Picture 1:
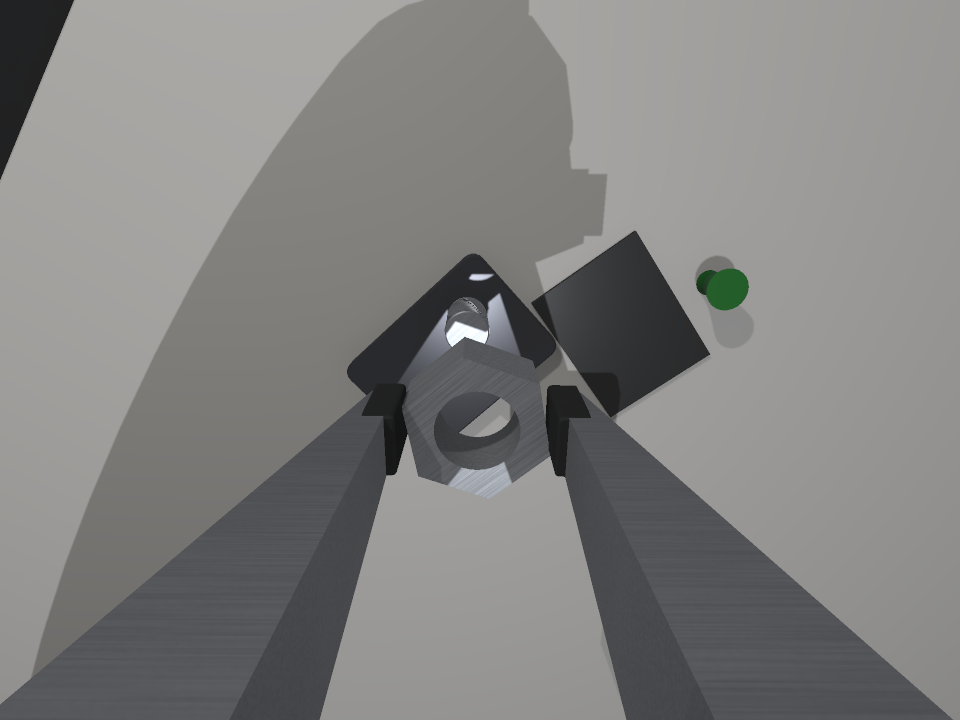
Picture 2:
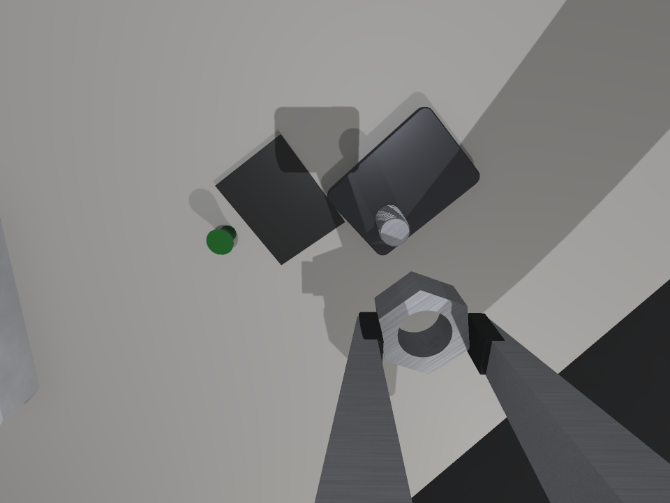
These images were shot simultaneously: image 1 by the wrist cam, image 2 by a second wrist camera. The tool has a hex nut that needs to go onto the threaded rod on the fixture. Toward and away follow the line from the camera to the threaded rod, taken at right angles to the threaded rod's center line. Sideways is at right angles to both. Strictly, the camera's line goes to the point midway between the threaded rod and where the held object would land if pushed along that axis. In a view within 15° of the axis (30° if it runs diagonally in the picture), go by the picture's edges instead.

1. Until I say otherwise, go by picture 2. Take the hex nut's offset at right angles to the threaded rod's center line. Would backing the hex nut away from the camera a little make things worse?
Yes

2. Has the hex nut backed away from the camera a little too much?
Yes

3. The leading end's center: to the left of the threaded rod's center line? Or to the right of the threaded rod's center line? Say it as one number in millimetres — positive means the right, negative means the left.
-4.7
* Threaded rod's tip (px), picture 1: (467, 332)
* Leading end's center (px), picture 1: (477, 402)
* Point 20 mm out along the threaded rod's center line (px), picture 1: (466, 345)
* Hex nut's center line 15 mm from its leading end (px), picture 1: (477, 428)
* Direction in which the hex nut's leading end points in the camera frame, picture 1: [0.00, -0.32, 0.95]
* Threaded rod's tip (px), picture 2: (394, 232)
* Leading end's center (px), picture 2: (415, 311)
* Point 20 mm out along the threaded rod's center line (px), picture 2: (399, 243)
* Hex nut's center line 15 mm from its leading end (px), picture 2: (423, 331)
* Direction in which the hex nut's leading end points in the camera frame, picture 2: [0.00, -0.35, 0.94]
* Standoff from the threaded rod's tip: 89.7 mm
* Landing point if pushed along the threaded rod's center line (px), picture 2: (389, 238)
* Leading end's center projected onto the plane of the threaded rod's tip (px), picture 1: (474, 322)
